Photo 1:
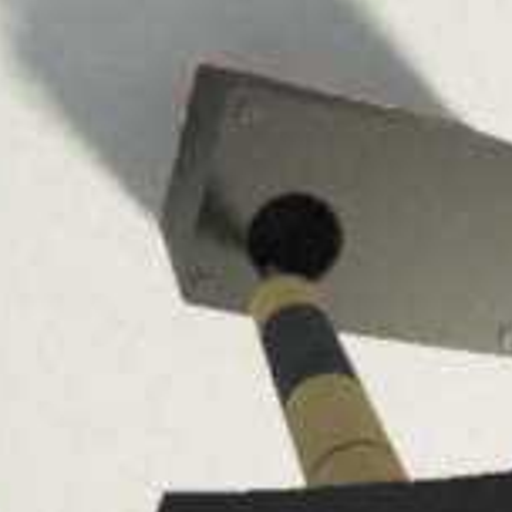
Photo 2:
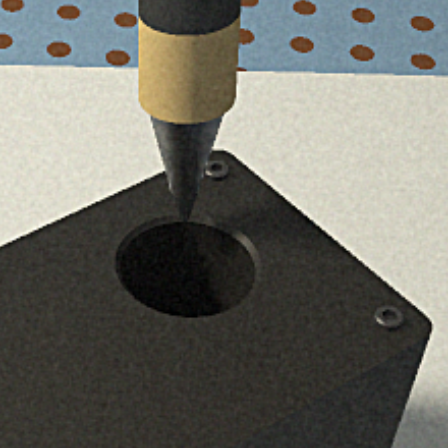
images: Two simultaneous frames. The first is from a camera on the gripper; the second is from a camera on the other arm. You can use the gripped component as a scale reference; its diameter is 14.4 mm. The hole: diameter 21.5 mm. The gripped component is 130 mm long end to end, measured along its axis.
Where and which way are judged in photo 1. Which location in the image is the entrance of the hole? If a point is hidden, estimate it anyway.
[294, 240]
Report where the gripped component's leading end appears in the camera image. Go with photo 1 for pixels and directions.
[269, 267]
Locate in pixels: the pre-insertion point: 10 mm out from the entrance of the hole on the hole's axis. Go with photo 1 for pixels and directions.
[303, 250]
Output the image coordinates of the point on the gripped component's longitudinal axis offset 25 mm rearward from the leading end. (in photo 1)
[286, 310]
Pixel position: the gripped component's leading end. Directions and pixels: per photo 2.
[183, 219]
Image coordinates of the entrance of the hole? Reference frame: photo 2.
[187, 263]
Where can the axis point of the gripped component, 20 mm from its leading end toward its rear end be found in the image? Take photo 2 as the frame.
[186, 115]
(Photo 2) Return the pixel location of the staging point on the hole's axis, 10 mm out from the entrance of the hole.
[192, 218]
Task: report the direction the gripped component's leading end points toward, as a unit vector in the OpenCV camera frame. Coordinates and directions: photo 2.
[0.10, 0.74, 0.67]
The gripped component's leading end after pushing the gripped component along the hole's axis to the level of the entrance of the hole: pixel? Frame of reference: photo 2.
[183, 228]
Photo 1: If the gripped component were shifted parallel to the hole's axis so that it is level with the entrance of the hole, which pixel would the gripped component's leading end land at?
[268, 265]
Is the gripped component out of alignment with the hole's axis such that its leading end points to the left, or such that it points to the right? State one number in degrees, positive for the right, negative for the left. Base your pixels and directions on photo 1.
2
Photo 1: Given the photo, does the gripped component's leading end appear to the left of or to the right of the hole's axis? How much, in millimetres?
Left, 6.0 mm
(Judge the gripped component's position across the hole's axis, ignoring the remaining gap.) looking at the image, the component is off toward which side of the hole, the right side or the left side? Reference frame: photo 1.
the left side
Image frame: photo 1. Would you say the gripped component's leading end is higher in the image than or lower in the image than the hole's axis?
Lower
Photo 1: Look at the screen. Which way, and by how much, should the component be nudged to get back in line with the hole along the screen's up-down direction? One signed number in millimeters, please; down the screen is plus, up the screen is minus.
-5.7 mm
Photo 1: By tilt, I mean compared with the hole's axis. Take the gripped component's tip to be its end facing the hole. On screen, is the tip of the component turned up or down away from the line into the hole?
up
